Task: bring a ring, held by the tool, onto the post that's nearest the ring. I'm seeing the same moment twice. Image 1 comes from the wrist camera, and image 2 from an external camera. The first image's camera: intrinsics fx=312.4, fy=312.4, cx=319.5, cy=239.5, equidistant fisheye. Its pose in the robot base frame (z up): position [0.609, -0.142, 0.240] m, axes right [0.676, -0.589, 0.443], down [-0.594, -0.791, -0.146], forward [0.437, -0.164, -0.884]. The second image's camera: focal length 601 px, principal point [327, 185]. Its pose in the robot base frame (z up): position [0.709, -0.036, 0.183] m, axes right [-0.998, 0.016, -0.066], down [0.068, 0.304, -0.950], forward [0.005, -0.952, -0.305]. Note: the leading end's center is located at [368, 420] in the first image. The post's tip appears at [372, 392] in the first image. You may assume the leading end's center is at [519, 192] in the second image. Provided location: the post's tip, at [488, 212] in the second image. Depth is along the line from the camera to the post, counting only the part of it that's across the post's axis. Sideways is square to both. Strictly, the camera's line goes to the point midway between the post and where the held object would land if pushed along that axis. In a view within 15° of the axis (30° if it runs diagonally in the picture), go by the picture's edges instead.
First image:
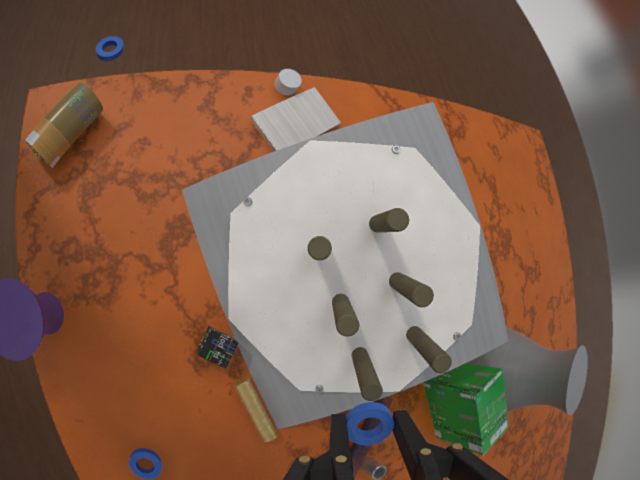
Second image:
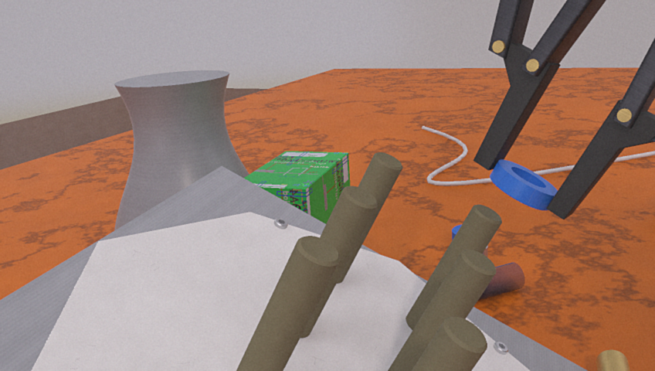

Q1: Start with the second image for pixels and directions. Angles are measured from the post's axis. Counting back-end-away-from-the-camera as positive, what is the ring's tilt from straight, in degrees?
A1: 3 degrees
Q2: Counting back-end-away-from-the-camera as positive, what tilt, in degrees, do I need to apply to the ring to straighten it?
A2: -3 degrees
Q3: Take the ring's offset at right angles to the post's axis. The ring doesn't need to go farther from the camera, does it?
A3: No, it doesn't.
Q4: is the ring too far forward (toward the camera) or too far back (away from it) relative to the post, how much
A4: too far back, 12.4 mm
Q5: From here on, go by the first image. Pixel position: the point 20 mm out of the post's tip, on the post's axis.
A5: [378, 410]
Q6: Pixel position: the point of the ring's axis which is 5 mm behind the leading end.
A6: [369, 425]
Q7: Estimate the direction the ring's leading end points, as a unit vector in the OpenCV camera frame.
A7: [-0.01, -0.06, 1.00]
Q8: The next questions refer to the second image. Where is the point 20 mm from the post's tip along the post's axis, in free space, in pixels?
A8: [515, 169]
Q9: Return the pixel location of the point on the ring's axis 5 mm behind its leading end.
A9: [525, 181]
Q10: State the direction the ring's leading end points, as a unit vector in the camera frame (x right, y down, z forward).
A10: [-0.41, 0.83, 0.37]
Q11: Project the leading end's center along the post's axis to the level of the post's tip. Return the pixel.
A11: [506, 211]
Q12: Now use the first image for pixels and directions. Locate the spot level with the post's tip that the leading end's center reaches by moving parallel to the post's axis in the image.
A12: [365, 411]
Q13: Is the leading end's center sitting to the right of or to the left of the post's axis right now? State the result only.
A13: Left
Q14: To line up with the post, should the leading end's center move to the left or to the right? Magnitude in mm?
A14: Right, 6.6 mm
